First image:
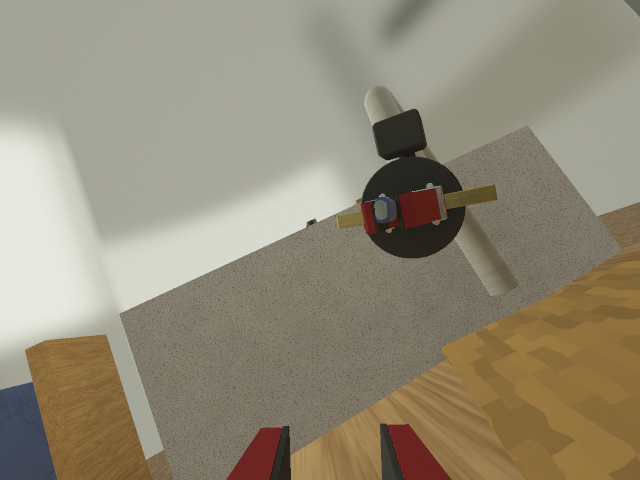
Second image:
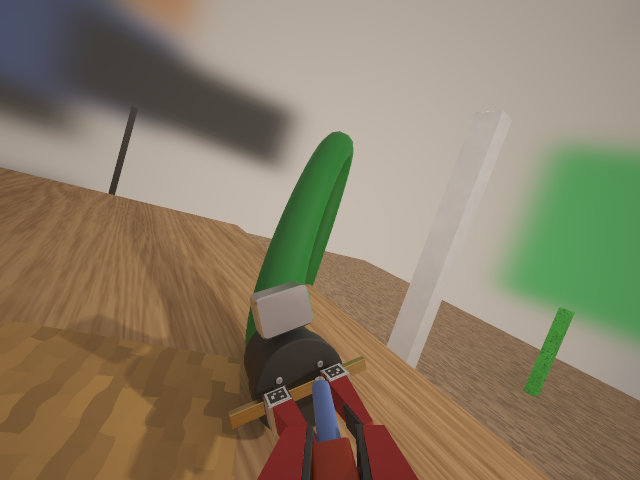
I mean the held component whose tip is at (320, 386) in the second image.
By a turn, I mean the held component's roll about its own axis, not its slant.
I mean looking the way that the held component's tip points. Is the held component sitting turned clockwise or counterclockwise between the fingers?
Counterclockwise
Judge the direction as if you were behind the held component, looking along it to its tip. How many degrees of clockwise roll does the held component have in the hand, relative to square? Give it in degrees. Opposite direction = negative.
-5.4
